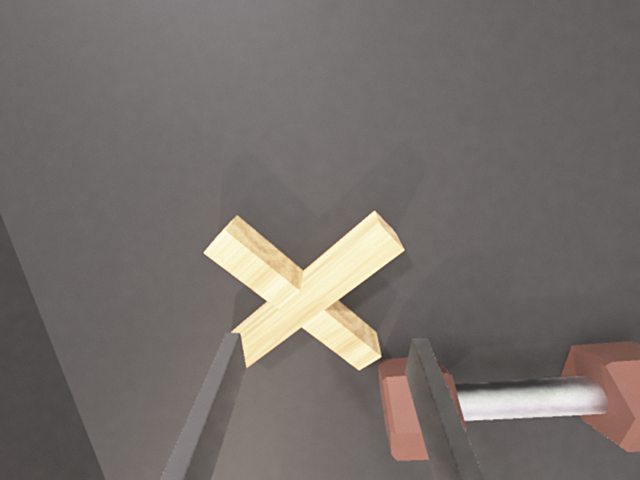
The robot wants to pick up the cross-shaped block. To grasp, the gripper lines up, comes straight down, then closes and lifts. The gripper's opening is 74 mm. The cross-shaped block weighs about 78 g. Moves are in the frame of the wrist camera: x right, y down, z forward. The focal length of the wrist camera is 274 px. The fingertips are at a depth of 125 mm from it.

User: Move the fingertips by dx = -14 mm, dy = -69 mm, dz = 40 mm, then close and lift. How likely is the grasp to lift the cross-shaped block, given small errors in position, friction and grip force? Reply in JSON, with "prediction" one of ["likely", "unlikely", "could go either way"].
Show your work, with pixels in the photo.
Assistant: Open fingertips: (240, 208) and (363, 210)
Their height above the table: 7 mm
Way in: a finger hits the cross-shaped block at (367, 236).
Answer: {"prediction": "unlikely"}

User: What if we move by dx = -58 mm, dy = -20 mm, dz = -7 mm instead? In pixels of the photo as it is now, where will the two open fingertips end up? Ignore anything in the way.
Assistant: (106, 309) and (275, 314)

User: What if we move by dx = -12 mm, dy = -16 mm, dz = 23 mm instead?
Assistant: (234, 303) and (371, 306)

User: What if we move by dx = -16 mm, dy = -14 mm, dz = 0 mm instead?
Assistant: (210, 317) and (372, 321)
